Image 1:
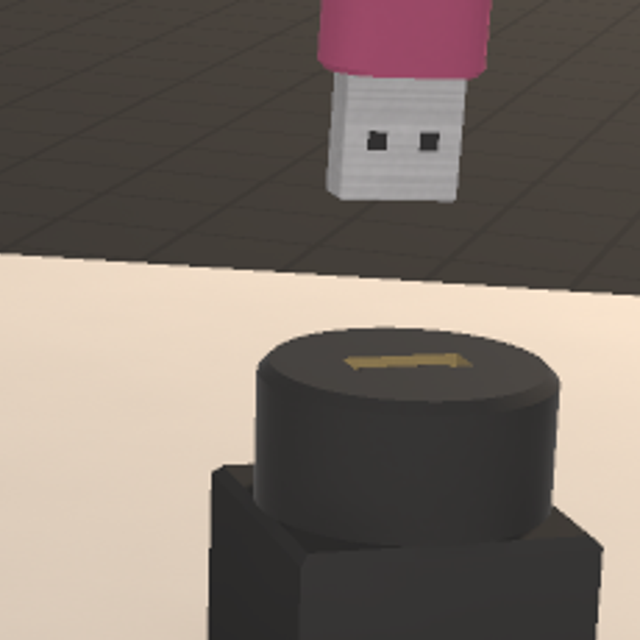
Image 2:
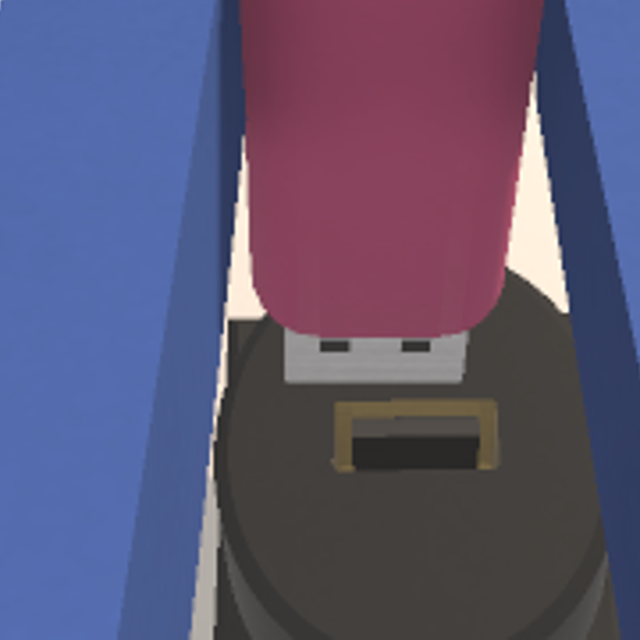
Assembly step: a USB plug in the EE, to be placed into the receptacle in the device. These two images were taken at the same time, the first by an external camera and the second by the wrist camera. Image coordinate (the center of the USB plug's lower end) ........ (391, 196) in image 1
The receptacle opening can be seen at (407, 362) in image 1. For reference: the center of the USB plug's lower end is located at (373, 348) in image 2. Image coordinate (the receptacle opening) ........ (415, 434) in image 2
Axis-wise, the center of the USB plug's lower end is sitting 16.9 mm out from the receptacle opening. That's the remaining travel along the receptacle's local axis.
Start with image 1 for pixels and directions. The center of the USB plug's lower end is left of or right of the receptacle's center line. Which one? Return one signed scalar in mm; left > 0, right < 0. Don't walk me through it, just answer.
2.4
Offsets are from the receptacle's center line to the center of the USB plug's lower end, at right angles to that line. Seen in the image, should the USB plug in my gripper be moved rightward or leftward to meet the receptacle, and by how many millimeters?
Rightward, 2.4 mm
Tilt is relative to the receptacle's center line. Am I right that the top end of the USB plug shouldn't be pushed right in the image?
Yes
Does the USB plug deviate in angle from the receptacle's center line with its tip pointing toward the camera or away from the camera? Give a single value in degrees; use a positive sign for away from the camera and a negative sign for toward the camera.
-1
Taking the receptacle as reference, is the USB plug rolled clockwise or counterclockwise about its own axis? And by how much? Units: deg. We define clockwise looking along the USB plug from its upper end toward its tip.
0 degrees
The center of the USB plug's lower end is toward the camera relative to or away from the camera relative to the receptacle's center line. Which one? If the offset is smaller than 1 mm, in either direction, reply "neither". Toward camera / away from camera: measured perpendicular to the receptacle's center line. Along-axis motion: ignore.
Toward
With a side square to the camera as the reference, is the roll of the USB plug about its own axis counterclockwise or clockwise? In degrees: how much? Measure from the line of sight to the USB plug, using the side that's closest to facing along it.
Counterclockwise, 20 degrees
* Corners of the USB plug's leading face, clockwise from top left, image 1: (325, 190), (441, 192), (456, 201), (339, 200)
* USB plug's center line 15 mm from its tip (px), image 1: (403, 38)
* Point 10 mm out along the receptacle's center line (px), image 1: (412, 262)
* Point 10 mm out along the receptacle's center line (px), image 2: (416, 375)
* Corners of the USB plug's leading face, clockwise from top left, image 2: (285, 314), (459, 314), (462, 383), (284, 383)
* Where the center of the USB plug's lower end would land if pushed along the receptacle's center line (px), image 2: (376, 450)
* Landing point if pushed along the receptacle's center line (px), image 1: (383, 366)
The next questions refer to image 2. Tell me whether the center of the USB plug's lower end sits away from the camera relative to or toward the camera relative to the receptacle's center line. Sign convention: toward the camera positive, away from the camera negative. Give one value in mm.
1.1
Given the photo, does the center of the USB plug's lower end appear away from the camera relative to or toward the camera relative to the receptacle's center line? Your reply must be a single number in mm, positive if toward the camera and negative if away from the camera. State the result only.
1.1
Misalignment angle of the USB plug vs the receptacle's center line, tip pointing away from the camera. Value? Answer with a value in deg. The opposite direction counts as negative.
0
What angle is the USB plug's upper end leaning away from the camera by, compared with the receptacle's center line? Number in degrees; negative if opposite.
0
